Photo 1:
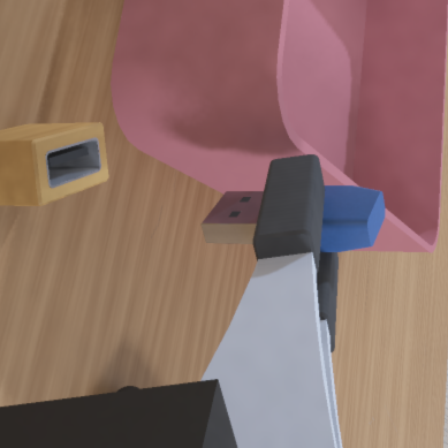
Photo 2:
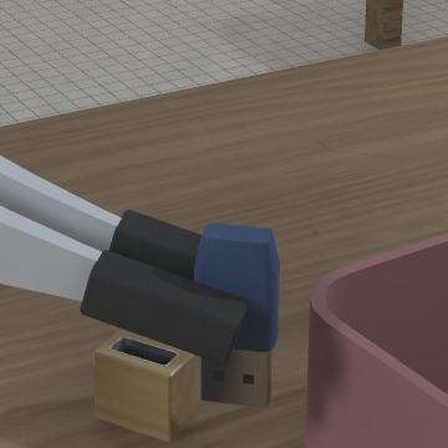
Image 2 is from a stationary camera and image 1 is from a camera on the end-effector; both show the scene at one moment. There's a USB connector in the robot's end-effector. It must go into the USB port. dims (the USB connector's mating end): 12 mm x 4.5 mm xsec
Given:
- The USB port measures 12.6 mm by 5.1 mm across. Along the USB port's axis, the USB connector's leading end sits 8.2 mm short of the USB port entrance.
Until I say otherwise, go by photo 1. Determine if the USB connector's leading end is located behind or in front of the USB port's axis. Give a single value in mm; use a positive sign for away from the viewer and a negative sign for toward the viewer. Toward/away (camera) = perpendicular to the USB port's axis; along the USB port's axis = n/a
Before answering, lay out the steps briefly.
Photo 1: tip at (215, 216), USB port at (74, 161)
Photo 2: tip at (235, 398), USB port at (144, 351)
Let g be the gap along the axis, d the offset away from photo 1's camera, and s the offset downward in photo 1
s ≈ 9.5 mm
In photo 1 it looks 25.9 mm out along the axis: 0.8 g + 0.6 d - 0.03 s = 25.9
In photo 2 it looks -8.4 mm out along the axis: 0.86 g - 0.37 d - 0.36 s = -8.4
Solving: g = 8.3 mm, d = 32.6 mm
So: 32.6

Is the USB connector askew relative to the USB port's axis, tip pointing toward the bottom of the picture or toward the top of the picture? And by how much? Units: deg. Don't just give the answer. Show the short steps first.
Tip at (215, 216)
30 mm back along its center line: (362, 218)
If it were straight, that would be at (362, 218)
The difference has a component of 0.0 px toward the top of the picture
At about 5.46 px/mm, that's 0.0 / 5.46 = 0.0 mm
Its back end leans asin(0.0 / 30) = 0° that way
So: 0 degrees

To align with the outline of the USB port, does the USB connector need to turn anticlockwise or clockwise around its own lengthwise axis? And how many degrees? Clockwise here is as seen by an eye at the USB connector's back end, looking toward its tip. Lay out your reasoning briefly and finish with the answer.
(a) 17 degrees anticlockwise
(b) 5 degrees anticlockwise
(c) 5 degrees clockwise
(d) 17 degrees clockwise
Across its tip, its midline runs from (213, 206) to (218, 226)
Matched to the USB port, that would run from (214, 205) to (216, 227)
So it's rolled about 17° anticlockwise
So: d

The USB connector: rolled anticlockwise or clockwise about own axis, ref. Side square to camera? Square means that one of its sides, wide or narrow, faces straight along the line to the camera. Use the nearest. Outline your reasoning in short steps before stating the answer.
Across its tip, its midline runs from (213, 206) to (218, 226)
Square to the camera, that would run from (216, 204) to (215, 228)
So it's rolled about 33° anticlockwise
So: Anticlockwise

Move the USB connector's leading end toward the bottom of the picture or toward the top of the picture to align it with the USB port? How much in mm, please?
Up, 9.5 mm

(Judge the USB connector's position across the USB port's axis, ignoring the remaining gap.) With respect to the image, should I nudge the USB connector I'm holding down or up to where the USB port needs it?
up

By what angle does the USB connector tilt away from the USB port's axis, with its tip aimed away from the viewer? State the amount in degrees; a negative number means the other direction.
0

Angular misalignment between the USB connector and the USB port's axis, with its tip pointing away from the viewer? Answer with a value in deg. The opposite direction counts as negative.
0

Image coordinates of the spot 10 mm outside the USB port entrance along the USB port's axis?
(129, 161)

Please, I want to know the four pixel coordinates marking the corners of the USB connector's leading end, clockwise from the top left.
(225, 190), (230, 209), (205, 243), (199, 223)

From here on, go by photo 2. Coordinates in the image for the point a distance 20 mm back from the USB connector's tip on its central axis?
(236, 298)

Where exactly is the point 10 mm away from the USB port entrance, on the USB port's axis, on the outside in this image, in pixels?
(143, 306)

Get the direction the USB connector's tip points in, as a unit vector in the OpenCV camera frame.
[0.01, 0.93, 0.37]

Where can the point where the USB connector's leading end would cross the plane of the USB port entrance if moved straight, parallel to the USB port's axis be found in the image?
(235, 437)

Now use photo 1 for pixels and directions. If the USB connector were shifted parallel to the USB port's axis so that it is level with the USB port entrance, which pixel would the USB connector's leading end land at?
(178, 216)
